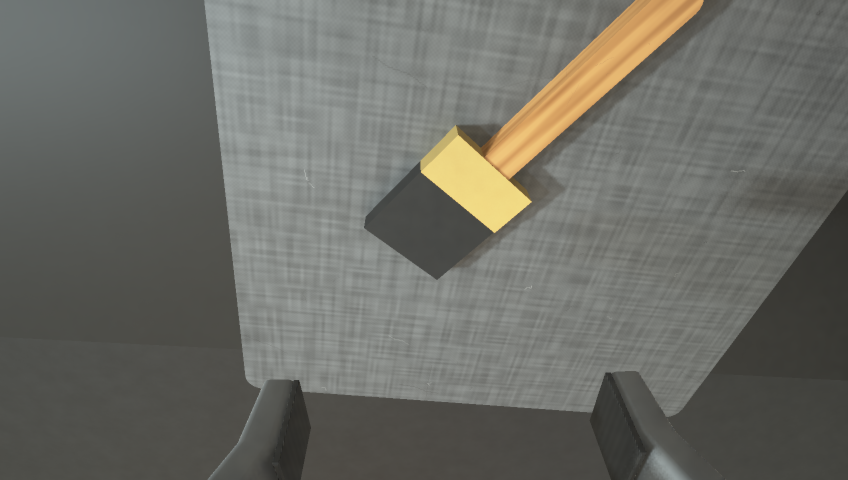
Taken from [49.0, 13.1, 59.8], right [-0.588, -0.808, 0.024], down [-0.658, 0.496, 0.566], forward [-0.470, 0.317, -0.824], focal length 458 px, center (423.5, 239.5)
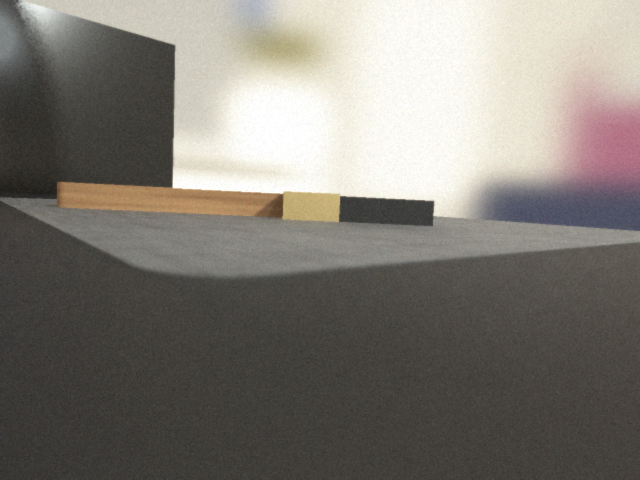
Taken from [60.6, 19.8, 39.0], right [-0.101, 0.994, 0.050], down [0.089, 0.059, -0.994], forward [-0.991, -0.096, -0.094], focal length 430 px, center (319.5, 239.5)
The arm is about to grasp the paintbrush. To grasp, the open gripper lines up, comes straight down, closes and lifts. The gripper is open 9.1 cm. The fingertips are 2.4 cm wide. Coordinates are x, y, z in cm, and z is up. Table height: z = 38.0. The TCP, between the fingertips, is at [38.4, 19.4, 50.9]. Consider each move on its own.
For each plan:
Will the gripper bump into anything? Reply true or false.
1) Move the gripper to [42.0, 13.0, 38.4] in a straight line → true
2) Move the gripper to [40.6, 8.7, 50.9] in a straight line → false
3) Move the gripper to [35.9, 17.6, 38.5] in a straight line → true
